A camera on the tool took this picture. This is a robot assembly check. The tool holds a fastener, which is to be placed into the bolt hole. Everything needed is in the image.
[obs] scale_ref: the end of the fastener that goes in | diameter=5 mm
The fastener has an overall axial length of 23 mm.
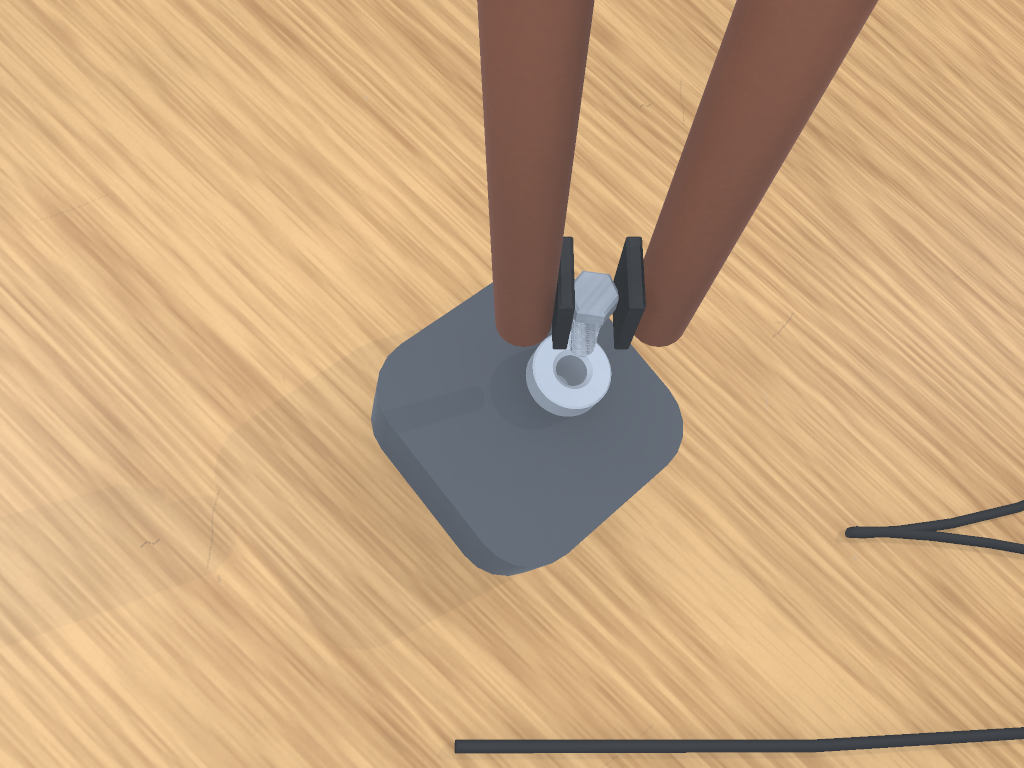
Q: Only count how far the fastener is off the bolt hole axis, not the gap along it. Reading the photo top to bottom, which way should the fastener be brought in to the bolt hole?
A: Toward the bottom
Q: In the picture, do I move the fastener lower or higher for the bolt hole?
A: Move it lower in the picture.
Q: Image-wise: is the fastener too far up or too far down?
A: Too far up
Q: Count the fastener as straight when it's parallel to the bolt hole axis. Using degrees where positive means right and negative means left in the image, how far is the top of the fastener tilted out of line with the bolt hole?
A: -13°
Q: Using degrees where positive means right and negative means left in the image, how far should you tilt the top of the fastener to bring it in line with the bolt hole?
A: 13°
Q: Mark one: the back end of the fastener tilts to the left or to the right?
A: left
